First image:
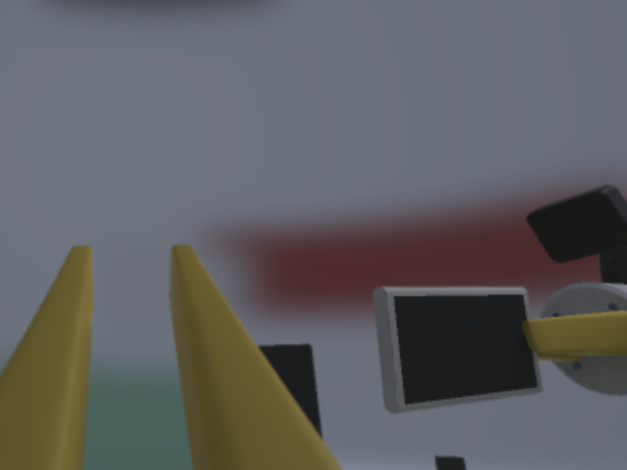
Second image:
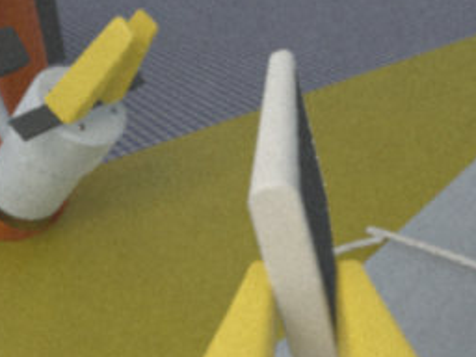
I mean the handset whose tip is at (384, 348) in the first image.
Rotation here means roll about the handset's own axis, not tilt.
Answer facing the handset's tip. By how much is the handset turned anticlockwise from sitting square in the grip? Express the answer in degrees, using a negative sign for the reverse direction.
-12.8
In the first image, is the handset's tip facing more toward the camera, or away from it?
Toward
